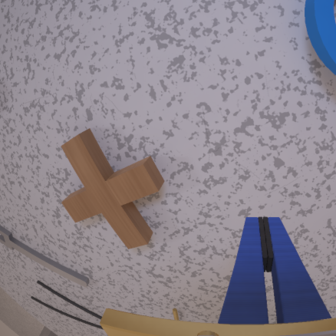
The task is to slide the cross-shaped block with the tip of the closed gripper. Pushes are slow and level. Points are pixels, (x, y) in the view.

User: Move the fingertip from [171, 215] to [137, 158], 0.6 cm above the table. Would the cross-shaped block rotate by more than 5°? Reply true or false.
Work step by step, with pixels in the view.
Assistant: In the view, it goes mostly up.
The center of mass is at [107, 192].
The push's line passes right of the center of mass.
Pushing up, right of the center of mass, turns it counterclockwise.
Answer: true
